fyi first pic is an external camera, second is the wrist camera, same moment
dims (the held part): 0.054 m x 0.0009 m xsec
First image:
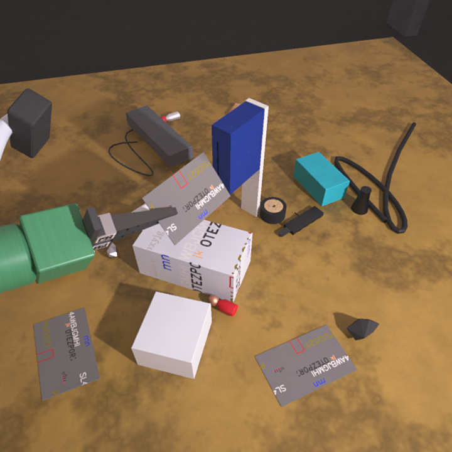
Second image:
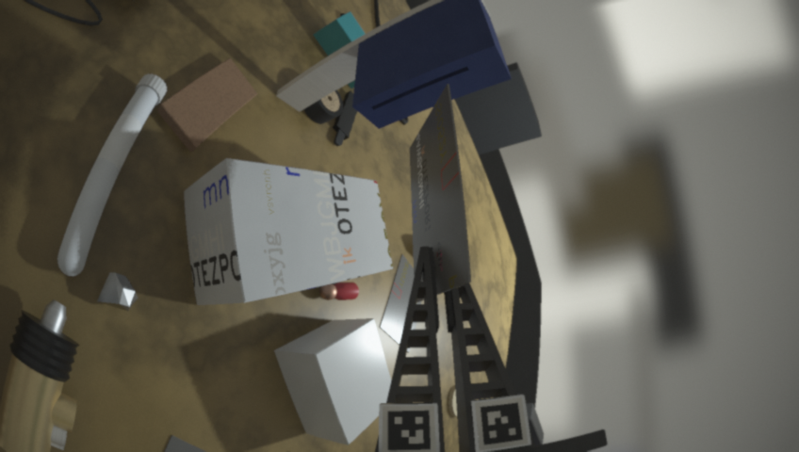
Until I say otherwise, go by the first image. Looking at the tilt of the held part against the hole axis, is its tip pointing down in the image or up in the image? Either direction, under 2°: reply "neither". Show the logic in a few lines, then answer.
Tip at (217, 174)
50 mm back along its center line: (184, 200)
If it were straight, that would be at (184, 200)
The difference has a component of 0.4 px down in the image
At about 1.04 px/mm, that's 0.4 / 1.04 = 0.4 mm
Its back end leans asin(0.4 / 50) = 0° that way
Answer: neither
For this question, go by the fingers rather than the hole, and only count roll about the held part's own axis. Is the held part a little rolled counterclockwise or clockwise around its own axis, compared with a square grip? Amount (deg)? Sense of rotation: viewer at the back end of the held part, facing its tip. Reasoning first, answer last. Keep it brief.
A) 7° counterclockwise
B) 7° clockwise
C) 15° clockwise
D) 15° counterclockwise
Across its tip, its midline runs from (204, 153) to (229, 194)
Square in the fingers, that would run from (200, 155) to (233, 193)
So it's rolled about 15° clockwise
Answer: C
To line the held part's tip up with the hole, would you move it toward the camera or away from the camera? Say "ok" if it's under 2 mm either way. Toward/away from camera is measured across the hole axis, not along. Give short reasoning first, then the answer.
The first image: tip at (217, 174), hole at (217, 163)
The second image: tip at (426, 119), hole at (417, 88)
Let g be the gap along the axis, d the offset away from the first image's camera, and s the offset downward in the first image
s ≈ 8.5 mm
In the first image it looks 7.3 mm out along the axis: 0.8 g + 0.59 d - 0.01 s = 7.3
In the second image it looks 3.8 mm across the axis (right is positive): -0.98 d - 0.18 s = 3.8
Solving: g = 13.2 mm, d = -5.4 mm
Answer: away
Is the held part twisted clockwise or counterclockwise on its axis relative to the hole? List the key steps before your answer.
Across its tip, its midline runs from (204, 153) to (229, 194)
Matched to the hole, that would run from (216, 154) to (217, 192)
So it's rolled about 41° counterclockwise
Answer: counterclockwise
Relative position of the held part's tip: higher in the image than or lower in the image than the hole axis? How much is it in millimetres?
lower, 8.5 mm
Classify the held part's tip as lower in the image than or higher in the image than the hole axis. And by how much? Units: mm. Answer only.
lower, 8.5 mm
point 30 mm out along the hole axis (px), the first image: (199, 178)
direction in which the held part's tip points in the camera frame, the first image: [0.62, -0.59, 0.52]
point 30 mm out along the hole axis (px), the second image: (420, 135)
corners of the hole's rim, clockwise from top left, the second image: (370, 107), (467, 66), (469, 70), (373, 109)
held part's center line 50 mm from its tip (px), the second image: (433, 211)
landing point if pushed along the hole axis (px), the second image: (425, 100)
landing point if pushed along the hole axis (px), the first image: (225, 168)
